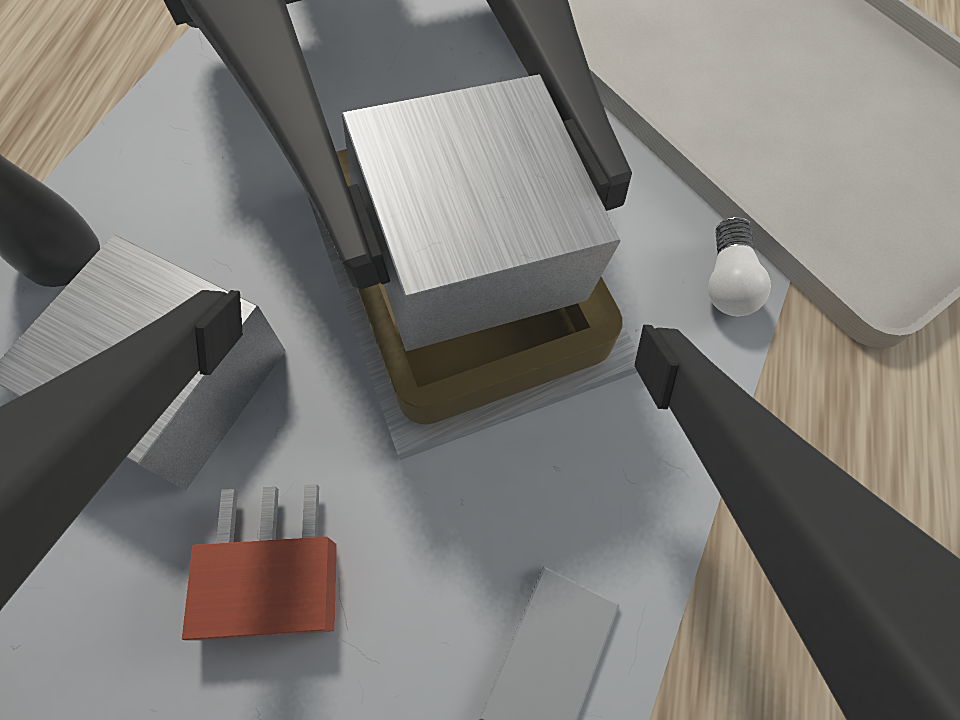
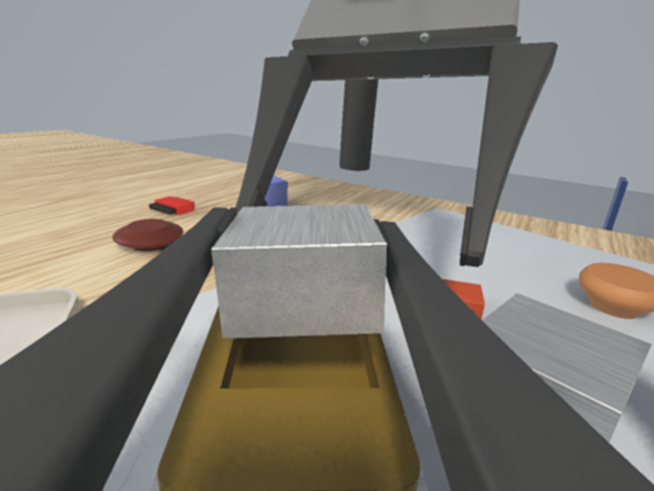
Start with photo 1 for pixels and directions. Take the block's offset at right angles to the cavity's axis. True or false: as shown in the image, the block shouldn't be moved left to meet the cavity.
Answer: True

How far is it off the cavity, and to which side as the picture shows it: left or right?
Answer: 2 mm to the left

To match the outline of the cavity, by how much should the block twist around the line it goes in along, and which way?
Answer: Anticlockwise, 2°.

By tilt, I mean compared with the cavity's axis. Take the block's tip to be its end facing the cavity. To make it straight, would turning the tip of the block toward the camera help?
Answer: Yes

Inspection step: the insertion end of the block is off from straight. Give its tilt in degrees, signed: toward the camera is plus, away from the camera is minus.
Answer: -2°

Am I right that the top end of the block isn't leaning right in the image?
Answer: No
